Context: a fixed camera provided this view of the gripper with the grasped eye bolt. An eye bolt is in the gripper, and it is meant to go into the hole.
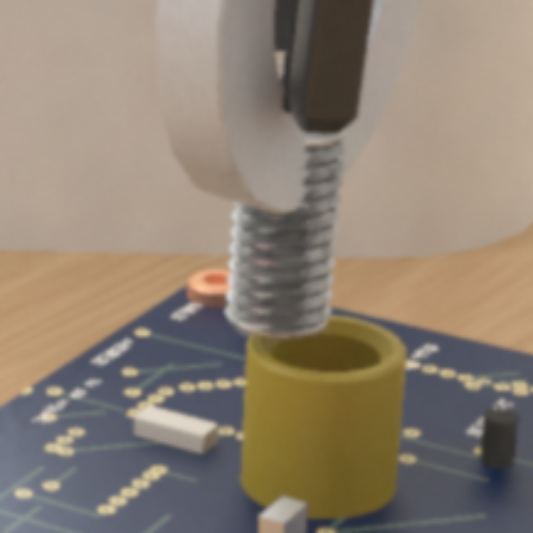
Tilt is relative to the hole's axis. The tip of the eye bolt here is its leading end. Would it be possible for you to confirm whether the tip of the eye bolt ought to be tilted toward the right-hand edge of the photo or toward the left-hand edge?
It ought to be tilted toward the right-hand edge.
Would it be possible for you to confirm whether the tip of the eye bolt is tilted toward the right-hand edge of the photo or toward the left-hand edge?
It is tilted toward the left-hand edge.
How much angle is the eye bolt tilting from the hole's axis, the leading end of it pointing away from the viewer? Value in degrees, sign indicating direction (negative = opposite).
0
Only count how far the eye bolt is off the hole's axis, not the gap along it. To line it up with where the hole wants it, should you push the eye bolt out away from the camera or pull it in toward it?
Pull in
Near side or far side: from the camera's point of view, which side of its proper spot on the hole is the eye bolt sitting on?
Far side
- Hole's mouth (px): (326, 344)
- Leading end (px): (277, 319)
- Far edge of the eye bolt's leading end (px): (279, 299)
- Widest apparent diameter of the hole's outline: 110 px
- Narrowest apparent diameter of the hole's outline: 44 px
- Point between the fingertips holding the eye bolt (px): (287, 79)
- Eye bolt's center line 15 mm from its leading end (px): (289, 169)
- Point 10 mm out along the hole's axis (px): (332, 246)
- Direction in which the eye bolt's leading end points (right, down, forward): [-0.05, 0.89, 0.46]
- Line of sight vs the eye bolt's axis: 67°
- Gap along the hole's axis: 1.8 mm
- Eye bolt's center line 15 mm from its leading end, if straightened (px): (285, 168)
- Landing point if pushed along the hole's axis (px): (276, 337)
